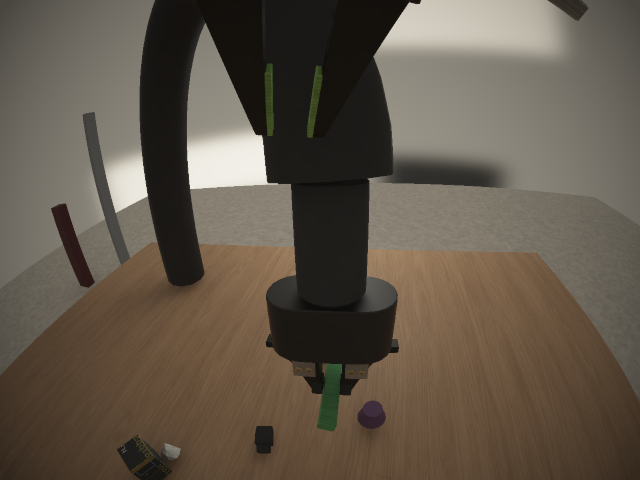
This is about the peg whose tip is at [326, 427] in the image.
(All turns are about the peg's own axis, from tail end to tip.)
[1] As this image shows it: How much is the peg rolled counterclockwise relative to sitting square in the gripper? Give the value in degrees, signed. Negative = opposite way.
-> -16.8

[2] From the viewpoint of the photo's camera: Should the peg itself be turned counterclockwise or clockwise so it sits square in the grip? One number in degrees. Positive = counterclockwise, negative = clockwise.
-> 16.8

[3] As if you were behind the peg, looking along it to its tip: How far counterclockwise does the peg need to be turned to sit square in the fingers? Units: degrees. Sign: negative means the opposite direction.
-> -16.8
